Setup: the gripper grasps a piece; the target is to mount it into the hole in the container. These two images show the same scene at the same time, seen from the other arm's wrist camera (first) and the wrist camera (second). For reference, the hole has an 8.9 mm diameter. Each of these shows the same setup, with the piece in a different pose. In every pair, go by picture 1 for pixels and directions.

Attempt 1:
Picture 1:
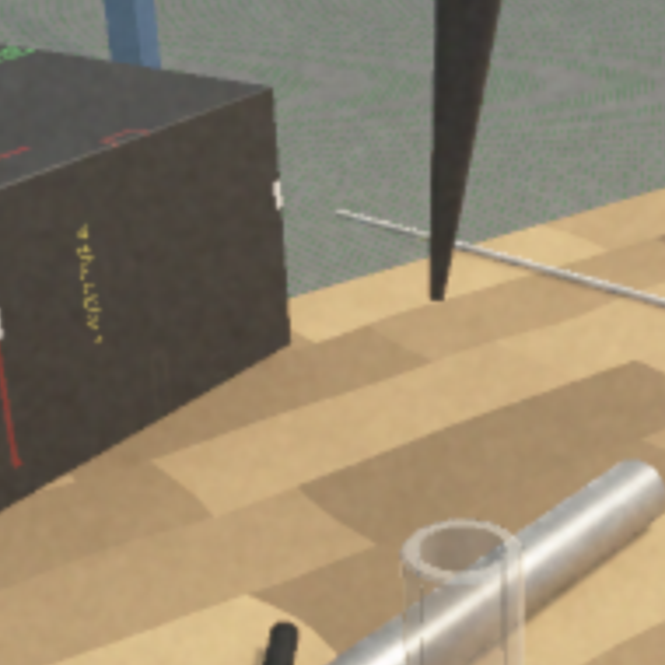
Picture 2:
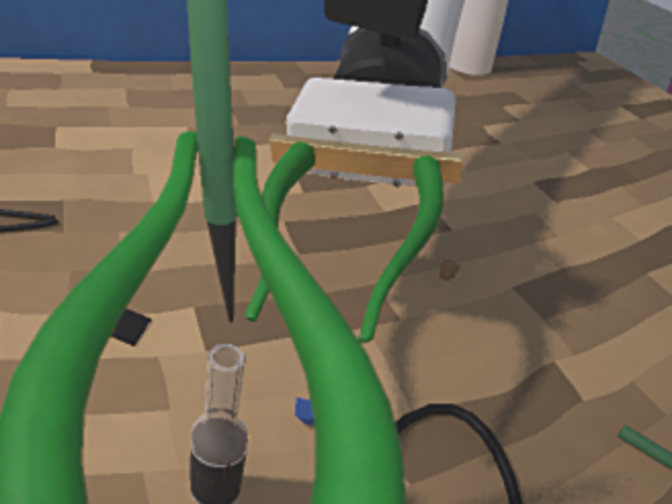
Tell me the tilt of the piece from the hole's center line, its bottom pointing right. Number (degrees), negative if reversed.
-7

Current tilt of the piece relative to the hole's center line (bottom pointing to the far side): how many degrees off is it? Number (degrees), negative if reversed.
-2

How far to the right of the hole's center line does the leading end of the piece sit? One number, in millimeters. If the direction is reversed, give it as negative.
-1.9

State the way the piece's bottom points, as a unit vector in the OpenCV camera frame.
[-0.11, 0.91, 0.40]

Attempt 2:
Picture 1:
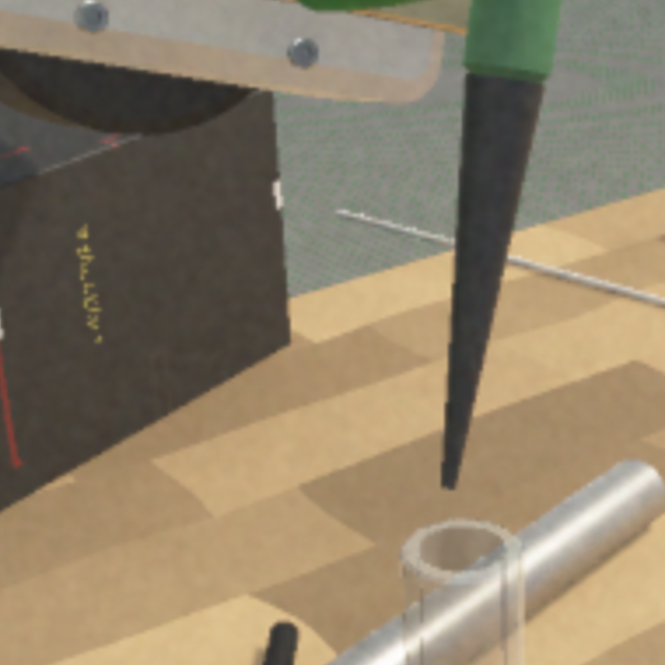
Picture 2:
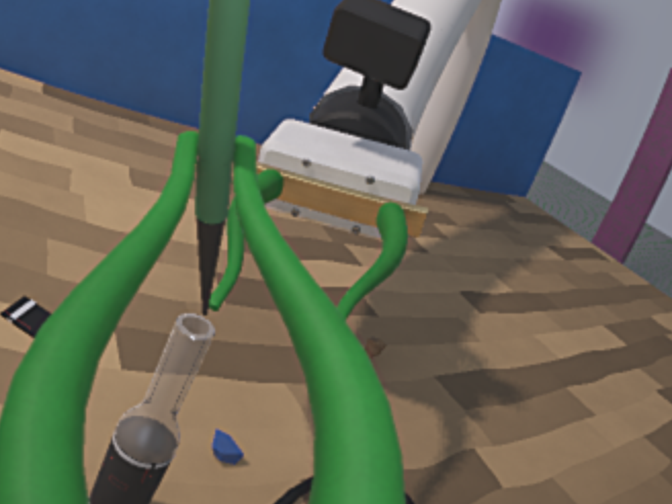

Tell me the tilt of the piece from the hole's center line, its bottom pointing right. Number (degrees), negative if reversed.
-9

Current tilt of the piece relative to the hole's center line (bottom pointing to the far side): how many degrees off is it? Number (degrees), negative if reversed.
-18

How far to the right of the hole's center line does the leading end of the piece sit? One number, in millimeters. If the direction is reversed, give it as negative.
-1.2

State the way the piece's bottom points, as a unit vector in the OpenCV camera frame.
[-0.14, 0.98, 0.14]

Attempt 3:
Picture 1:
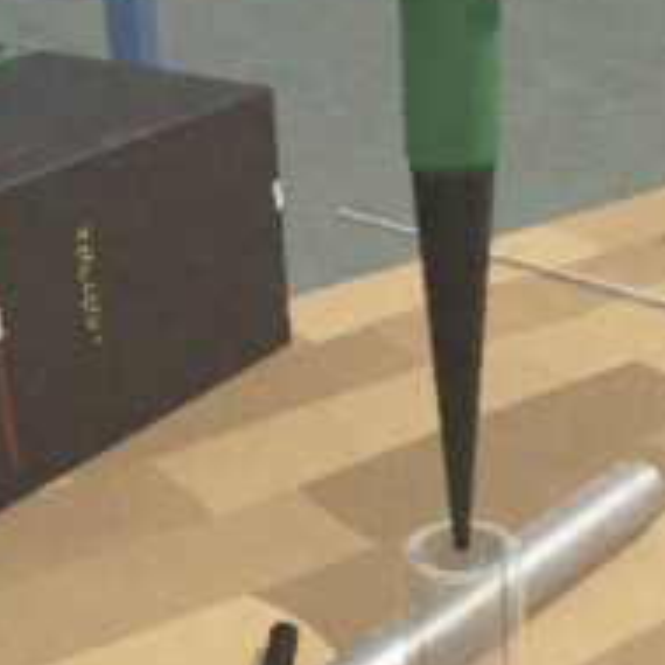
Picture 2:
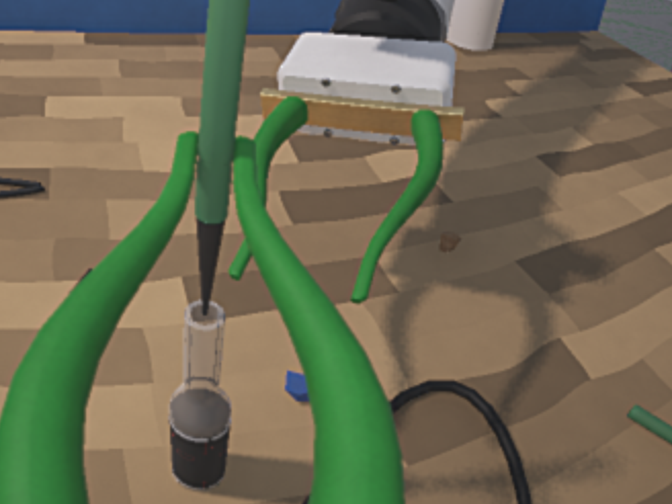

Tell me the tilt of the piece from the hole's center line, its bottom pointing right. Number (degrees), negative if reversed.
0

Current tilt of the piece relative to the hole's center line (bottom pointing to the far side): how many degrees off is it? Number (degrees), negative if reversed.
0

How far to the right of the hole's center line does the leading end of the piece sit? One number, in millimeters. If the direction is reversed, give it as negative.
0.0

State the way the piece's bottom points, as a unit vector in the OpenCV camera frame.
[0.01, 0.90, 0.44]
